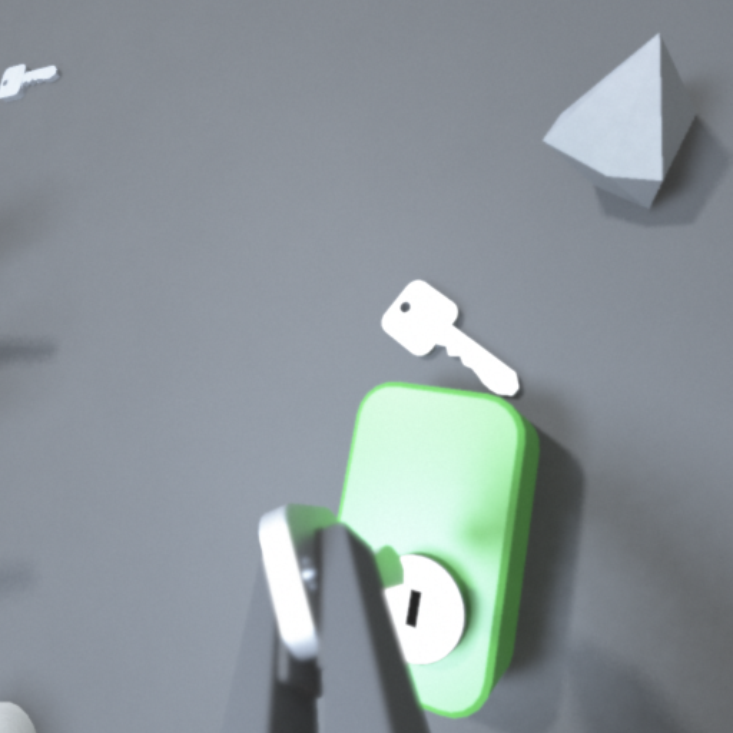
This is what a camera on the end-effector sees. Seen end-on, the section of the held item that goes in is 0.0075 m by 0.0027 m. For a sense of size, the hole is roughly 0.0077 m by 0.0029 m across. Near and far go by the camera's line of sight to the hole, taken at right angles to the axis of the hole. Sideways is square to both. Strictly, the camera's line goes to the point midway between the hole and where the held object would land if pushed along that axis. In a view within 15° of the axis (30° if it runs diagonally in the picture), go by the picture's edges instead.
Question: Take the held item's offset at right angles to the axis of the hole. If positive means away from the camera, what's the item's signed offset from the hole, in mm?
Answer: -6 mm

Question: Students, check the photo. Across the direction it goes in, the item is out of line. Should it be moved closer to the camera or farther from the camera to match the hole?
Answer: Farther

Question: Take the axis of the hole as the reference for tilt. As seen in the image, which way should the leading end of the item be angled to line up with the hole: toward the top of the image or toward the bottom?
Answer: top

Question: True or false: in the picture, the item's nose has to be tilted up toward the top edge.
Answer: True

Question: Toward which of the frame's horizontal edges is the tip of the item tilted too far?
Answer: Toward the bottom edge

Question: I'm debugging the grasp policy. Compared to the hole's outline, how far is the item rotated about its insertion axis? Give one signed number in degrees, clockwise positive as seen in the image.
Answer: -32.6°

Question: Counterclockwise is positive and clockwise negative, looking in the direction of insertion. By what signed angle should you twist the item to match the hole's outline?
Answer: -32.6°

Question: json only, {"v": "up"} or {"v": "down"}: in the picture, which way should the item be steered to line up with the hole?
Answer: {"v": "down"}

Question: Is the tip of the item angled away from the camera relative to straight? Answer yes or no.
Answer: yes
